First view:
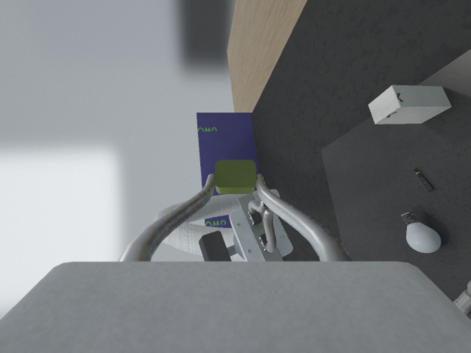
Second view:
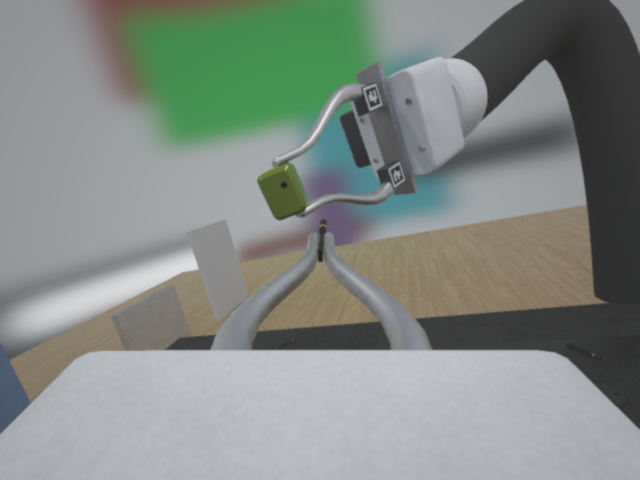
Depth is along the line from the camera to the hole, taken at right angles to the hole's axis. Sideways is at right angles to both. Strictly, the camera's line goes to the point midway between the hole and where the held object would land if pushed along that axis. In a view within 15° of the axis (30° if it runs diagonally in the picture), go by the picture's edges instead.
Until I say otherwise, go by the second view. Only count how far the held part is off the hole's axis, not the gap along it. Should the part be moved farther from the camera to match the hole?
No
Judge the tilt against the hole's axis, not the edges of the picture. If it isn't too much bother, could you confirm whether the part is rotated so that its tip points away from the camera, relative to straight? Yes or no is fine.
No
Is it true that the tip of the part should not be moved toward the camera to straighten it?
Yes
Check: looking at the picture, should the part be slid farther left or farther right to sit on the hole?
Farther left
